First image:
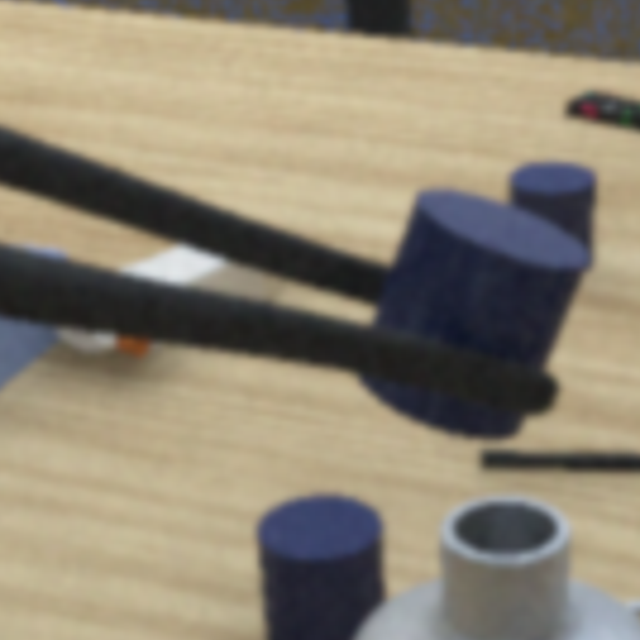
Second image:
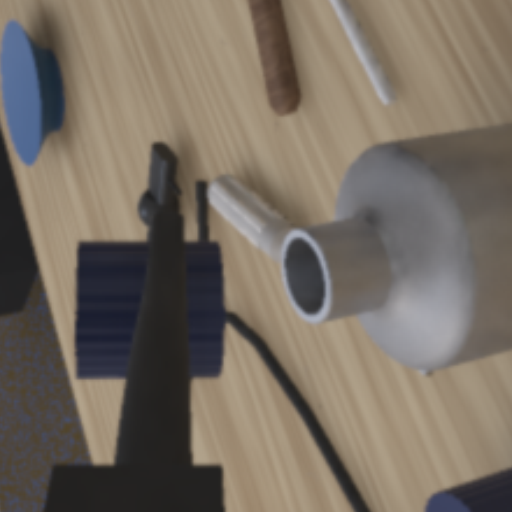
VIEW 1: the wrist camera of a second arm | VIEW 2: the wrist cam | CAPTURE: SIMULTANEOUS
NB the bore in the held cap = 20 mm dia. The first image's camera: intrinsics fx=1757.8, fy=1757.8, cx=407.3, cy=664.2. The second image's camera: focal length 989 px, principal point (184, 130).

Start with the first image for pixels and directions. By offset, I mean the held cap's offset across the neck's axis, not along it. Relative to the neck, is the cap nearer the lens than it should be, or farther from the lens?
Nearer
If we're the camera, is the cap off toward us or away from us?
toward us
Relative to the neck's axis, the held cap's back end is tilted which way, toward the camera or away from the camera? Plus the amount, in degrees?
6 degrees away
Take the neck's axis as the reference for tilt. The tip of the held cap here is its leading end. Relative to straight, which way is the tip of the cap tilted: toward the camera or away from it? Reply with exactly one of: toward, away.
toward
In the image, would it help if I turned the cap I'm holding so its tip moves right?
Yes
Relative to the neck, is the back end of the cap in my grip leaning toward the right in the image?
Yes
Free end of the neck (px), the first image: (505, 527)
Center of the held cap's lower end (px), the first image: (439, 398)
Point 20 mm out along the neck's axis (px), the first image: (506, 407)
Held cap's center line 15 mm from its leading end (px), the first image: (476, 298)
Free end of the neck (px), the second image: (304, 276)
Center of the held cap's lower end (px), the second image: (217, 308)
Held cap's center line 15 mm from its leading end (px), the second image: (134, 309)
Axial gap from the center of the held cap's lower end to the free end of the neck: 25.0 mm
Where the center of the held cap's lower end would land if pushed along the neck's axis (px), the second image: (335, 283)
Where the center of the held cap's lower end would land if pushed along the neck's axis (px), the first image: (442, 553)
